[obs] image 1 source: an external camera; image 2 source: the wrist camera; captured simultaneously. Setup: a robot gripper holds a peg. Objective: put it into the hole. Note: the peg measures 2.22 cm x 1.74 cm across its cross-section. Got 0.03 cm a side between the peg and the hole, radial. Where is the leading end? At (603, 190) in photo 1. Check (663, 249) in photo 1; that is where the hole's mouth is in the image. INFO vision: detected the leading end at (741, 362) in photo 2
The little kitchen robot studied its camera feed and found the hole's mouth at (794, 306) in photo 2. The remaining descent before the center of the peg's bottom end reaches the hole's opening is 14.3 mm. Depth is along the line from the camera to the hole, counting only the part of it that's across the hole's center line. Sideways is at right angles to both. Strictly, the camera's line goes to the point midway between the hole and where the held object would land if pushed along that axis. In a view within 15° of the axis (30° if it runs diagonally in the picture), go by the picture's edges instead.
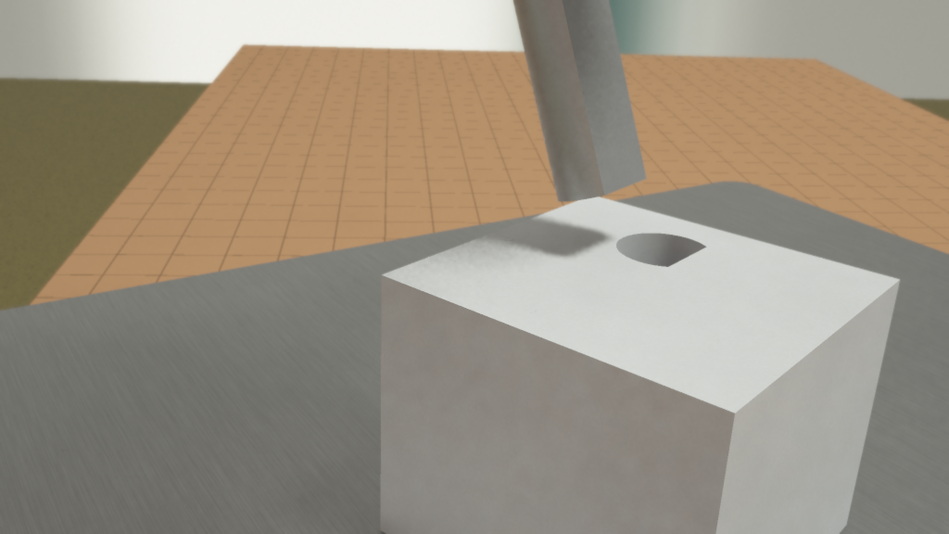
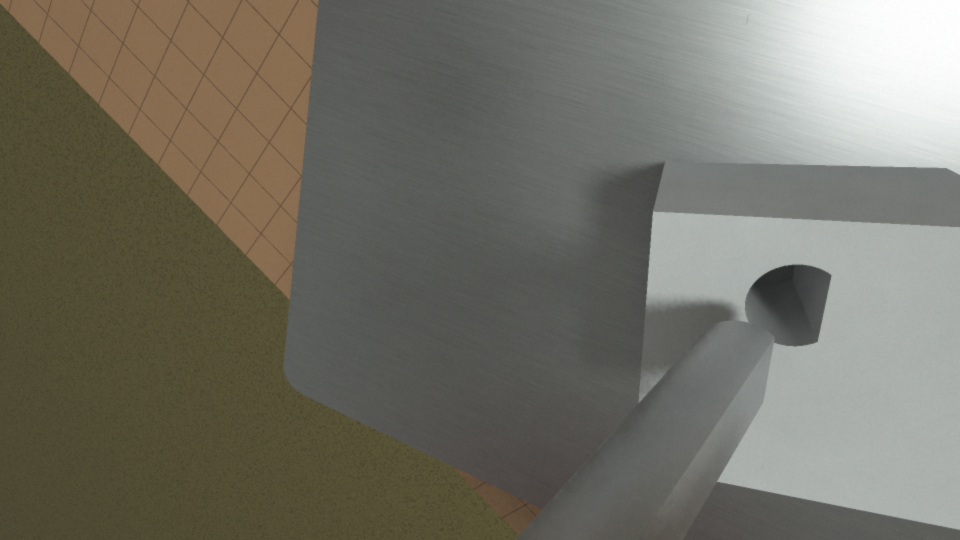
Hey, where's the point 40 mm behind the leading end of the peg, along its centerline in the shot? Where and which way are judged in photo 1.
(567, 20)

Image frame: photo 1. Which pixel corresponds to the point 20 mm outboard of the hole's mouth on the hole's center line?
(673, 169)

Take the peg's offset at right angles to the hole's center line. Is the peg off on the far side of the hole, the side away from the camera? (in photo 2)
Yes

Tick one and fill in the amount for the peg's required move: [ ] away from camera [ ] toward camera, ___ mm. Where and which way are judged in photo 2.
Toward camera, 5.5 mm

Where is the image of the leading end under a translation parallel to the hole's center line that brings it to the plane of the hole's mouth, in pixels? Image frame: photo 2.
(737, 335)

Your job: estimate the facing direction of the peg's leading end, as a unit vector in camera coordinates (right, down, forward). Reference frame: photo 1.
[0.23, 0.96, 0.16]

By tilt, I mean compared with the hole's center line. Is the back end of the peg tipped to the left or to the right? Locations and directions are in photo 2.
left

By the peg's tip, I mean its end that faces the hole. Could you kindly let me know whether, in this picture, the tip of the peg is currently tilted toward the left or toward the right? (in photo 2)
The tip is tilted toward the right.

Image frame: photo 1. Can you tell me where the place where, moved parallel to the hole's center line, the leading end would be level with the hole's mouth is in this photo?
(598, 246)

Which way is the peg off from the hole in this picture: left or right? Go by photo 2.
left
